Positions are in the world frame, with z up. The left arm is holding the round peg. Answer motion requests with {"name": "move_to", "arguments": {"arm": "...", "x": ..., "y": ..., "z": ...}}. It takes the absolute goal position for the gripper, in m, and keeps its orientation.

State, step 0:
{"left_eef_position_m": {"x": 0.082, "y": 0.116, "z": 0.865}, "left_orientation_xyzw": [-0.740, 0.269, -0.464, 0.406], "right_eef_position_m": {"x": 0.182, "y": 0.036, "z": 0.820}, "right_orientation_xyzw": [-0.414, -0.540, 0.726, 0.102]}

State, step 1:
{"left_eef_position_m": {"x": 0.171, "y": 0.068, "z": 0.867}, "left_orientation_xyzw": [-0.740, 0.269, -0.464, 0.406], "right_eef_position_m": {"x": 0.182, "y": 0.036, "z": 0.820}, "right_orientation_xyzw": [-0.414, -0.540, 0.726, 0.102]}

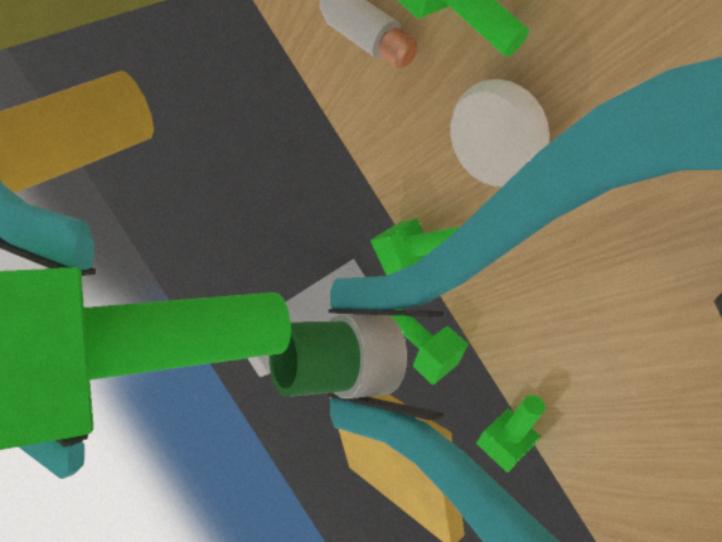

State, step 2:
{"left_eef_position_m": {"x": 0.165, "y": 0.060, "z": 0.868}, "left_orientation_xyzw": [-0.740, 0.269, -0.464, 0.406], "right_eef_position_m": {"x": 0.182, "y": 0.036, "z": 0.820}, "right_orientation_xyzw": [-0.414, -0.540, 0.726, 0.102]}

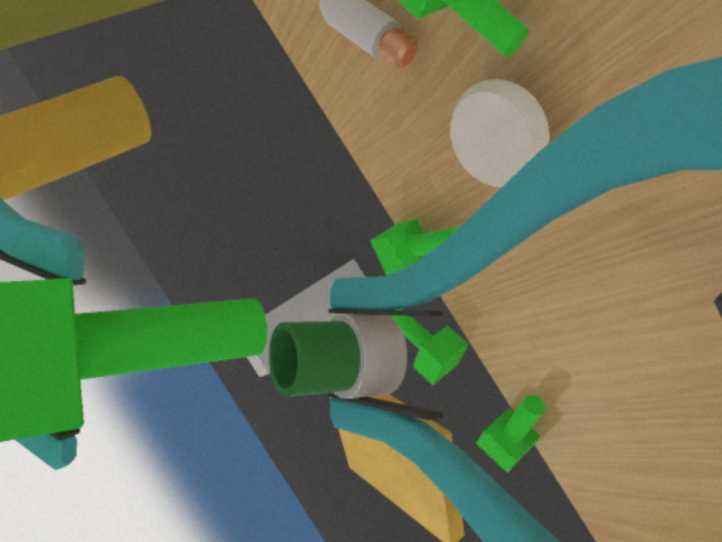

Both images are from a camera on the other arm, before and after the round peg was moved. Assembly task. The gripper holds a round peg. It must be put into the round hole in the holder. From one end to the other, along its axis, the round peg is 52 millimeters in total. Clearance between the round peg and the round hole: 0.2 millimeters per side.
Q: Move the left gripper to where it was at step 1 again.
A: {"name": "move_to", "arguments": {"arm": "left", "x": 0.171, "y": 0.068, "z": 0.867}}

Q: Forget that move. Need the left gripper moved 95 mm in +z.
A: {"name": "move_to", "arguments": {"arm": "left", "x": 0.165, "y": 0.060, "z": 0.963}}

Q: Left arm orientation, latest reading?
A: [-0.740, 0.269, -0.464, 0.406]
